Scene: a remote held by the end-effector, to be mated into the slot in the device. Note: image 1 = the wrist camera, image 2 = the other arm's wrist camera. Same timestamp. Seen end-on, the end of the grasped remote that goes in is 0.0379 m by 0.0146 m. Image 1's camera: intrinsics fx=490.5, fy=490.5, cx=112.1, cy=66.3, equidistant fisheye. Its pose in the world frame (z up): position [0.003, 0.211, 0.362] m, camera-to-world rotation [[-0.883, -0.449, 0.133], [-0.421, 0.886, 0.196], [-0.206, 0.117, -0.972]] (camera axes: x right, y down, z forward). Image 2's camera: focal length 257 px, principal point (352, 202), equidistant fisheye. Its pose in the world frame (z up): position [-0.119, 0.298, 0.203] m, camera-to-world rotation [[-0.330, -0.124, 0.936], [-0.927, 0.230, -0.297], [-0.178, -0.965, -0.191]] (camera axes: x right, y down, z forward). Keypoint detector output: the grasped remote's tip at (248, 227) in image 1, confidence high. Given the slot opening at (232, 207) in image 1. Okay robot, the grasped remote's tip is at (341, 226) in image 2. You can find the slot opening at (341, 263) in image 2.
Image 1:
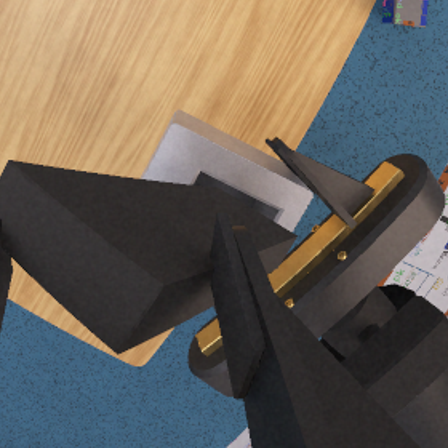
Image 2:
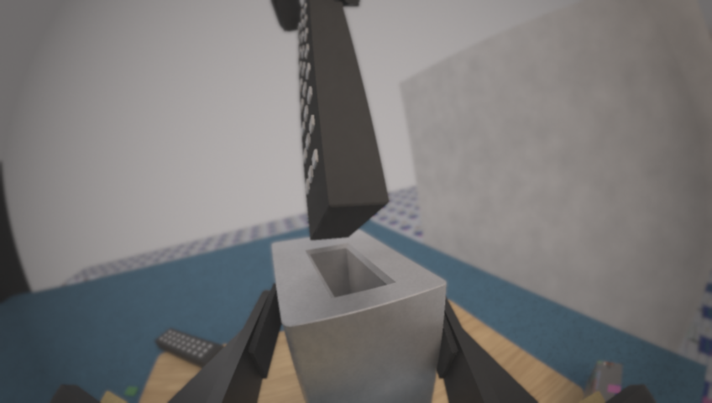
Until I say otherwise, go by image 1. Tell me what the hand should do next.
Swing the remote's back end 16° right and 23° away from the camera, pivoting on its leading end. Shift the remote 0.0044 m left and 0.0052 m toward the camera. Then guide it straight in.
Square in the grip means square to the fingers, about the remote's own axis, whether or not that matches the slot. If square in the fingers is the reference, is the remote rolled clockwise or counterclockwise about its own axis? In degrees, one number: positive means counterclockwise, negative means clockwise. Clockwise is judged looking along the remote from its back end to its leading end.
-34
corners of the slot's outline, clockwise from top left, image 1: (200, 171), (280, 211), (261, 241), (183, 203)
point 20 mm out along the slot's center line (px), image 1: (235, 223)
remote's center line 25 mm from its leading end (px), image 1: (230, 230)
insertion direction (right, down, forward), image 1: [0.16, -0.02, 0.99]
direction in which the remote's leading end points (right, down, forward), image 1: [0.51, 0.26, 0.82]
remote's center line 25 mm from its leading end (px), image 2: (332, 151)
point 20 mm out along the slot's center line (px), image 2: (336, 204)
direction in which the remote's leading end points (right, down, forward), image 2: [0.14, 0.94, -0.31]
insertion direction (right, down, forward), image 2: [0.08, 0.98, 0.16]
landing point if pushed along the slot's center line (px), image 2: (346, 271)
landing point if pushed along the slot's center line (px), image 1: (245, 215)
